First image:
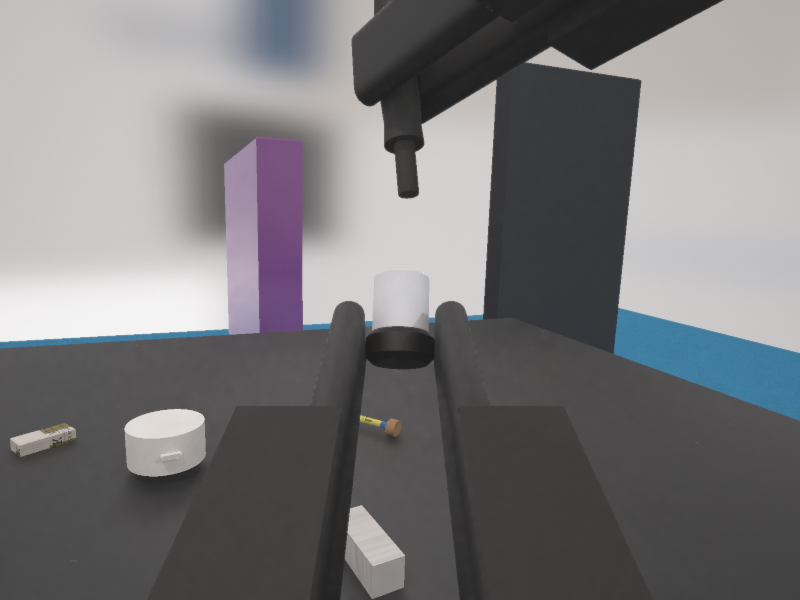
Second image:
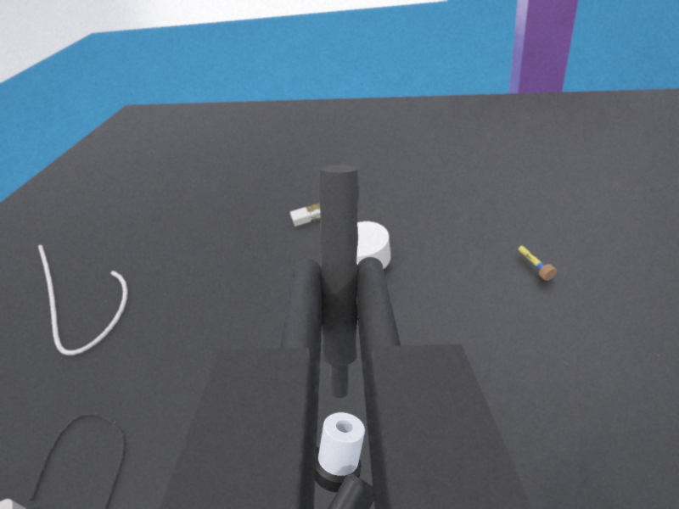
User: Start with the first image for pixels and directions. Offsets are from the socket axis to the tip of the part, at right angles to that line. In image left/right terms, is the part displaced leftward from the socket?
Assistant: No

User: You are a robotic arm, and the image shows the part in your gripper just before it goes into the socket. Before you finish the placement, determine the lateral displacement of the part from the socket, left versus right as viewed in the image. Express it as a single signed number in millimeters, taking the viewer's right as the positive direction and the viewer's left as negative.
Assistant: +1.4 mm

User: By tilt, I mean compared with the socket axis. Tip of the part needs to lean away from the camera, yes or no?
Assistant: No

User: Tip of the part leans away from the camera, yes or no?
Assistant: Yes

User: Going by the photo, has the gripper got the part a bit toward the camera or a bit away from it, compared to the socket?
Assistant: A bit toward the camera, 9.3 mm.

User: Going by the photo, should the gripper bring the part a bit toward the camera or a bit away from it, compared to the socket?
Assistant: A bit away from the camera, 9.3 mm.

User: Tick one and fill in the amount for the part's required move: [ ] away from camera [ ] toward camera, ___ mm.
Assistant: Away from camera, 9.3 mm

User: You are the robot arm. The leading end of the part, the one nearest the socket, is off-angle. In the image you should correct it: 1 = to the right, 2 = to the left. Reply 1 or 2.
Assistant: 2
